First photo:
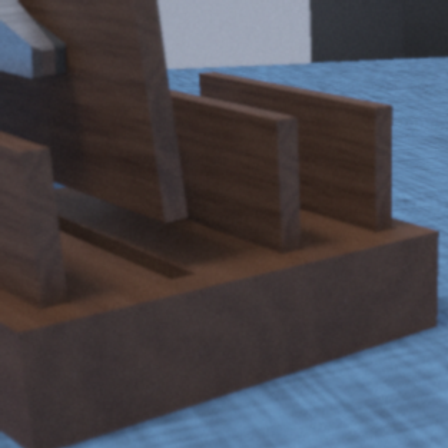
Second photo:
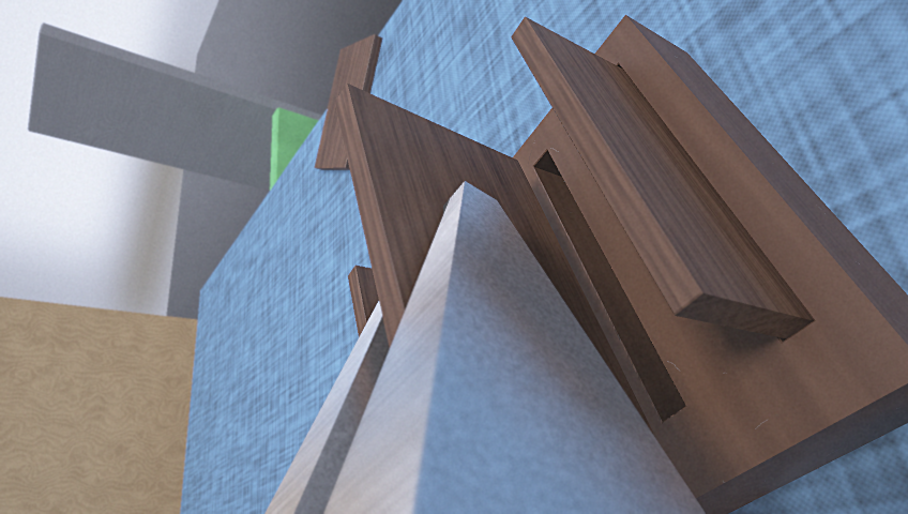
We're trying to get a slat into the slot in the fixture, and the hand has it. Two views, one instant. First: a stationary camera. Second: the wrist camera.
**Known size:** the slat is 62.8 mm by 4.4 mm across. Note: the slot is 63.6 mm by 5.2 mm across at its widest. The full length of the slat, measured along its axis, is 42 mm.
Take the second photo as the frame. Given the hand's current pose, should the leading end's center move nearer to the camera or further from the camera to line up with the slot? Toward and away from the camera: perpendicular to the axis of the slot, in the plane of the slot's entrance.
further
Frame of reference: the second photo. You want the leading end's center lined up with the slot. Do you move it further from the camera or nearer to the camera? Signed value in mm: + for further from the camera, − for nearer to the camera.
2.0
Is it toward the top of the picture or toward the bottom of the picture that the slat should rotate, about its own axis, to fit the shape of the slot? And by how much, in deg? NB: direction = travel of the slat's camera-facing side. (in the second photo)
down, 1 deg
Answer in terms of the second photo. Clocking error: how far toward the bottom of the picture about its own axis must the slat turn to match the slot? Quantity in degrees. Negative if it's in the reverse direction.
1
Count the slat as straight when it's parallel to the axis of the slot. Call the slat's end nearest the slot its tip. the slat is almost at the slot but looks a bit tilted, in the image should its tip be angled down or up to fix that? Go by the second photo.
its tip should be angled up.
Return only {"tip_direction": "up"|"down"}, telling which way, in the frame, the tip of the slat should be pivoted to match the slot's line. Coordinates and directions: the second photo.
{"tip_direction": "up"}
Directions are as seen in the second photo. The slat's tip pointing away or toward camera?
away
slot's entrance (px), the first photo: [96, 238]
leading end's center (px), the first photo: [89, 189]
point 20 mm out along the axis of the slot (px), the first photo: [85, 135]
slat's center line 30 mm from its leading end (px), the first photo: [61, 30]
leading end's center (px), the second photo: [565, 279]
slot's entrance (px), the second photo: [595, 264]
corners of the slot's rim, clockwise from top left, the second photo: [546, 149], [685, 406], [661, 421], [533, 166]
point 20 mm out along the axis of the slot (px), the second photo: [517, 244]
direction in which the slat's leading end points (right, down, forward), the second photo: [0.78, 0.23, 0.59]
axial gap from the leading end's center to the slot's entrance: 8.6 mm
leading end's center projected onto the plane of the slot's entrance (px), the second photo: [598, 286]
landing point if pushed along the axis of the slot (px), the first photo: [93, 232]
